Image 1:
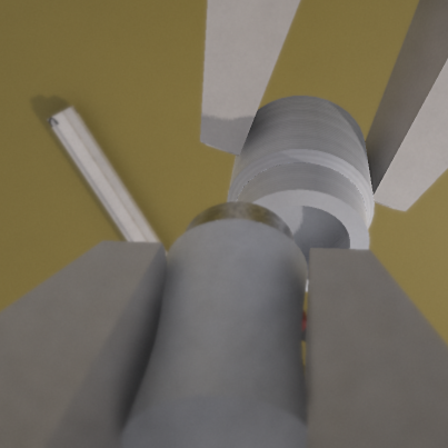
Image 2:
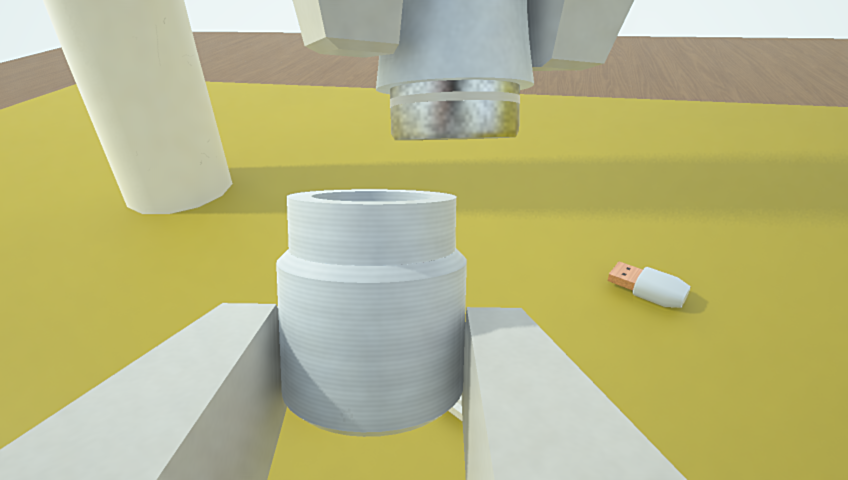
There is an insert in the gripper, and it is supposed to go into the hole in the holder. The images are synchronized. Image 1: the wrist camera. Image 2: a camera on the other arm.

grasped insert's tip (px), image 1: [239, 242]
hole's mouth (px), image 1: [299, 244]
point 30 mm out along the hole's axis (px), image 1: [295, 441]
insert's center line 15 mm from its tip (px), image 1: [230, 336]
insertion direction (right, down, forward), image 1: [0.03, -0.59, 0.80]
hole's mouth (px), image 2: [373, 195]
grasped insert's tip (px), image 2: [454, 138]
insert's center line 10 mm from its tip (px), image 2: [453, 47]
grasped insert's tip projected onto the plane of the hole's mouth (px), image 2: [453, 199]
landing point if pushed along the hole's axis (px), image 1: [244, 208]

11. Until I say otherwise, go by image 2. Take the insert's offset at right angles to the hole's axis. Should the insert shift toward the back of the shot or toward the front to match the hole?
Toward the back

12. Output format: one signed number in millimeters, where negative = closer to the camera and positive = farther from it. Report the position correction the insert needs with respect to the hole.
4

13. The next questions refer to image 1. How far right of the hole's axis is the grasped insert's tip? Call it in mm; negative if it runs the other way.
-8

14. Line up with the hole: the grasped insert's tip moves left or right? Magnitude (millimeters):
8 mm right
